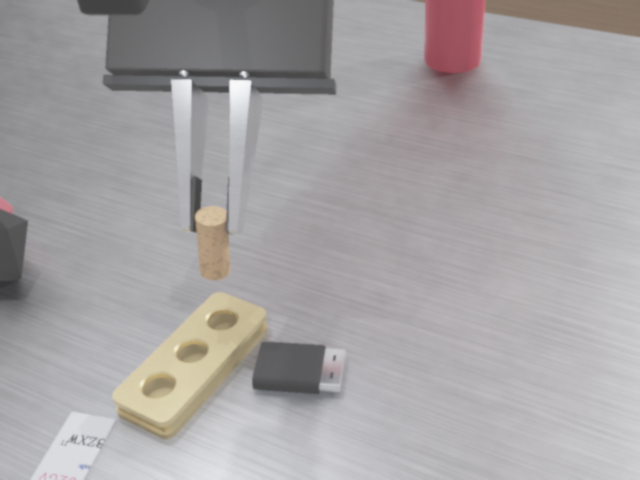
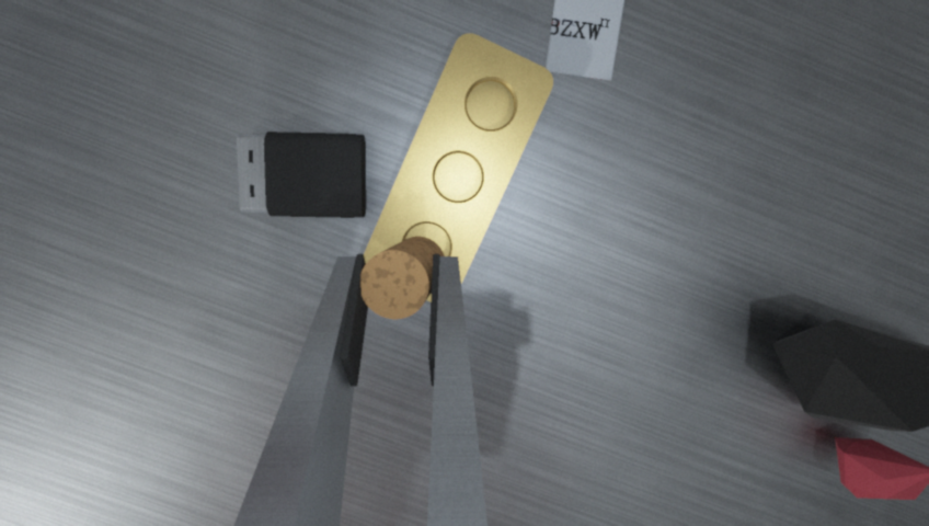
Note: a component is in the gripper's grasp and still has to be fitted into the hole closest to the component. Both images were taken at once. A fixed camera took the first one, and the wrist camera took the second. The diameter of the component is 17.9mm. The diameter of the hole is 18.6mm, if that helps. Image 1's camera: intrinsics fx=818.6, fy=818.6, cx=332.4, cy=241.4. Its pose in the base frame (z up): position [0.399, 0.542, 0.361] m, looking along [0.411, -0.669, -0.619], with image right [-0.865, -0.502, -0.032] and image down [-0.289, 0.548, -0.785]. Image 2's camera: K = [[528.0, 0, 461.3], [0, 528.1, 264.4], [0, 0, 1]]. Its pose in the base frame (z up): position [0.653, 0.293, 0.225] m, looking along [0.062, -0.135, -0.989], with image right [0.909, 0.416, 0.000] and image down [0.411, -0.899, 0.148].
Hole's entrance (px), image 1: [222, 318]
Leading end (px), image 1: [215, 270]
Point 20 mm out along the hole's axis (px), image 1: [218, 294]
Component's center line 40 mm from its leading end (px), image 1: [211, 216]
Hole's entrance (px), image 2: [426, 246]
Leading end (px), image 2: [418, 263]
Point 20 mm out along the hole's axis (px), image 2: [423, 253]
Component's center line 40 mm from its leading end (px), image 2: [394, 284]
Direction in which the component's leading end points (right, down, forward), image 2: [0.08, -0.14, 0.99]
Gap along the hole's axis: 38 mm
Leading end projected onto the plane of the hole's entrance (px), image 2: [426, 249]
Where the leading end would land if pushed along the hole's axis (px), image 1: [222, 317]
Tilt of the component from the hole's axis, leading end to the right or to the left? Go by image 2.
Right
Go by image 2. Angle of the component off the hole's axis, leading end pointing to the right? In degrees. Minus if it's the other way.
+4.3
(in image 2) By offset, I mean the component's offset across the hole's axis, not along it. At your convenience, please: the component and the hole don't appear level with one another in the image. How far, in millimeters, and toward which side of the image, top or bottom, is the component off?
Toward the bottom, 1 mm
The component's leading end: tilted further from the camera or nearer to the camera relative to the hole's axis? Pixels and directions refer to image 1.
Further
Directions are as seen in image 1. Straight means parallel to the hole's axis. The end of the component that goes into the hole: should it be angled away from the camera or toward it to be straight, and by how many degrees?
Toward the camera, 1.7°
